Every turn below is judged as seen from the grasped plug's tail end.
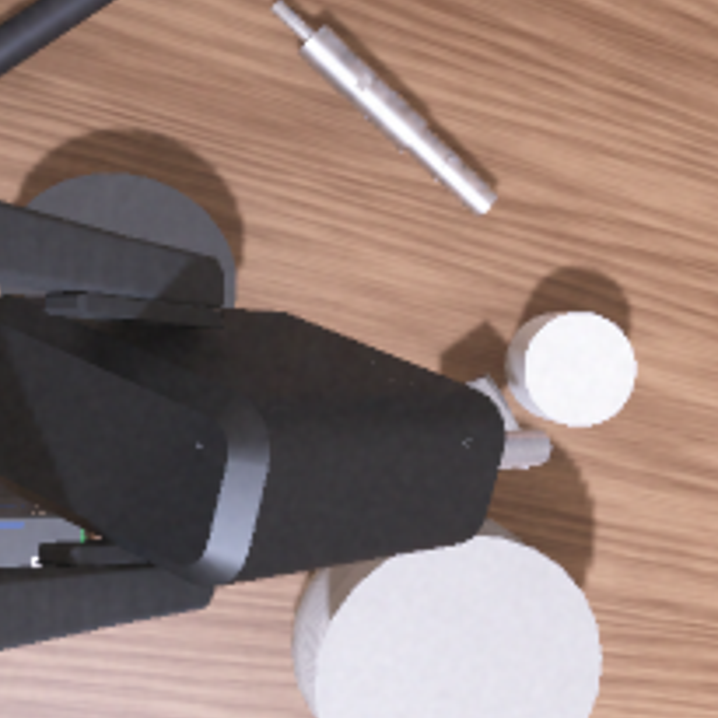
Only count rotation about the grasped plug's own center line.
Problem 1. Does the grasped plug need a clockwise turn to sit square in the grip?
No
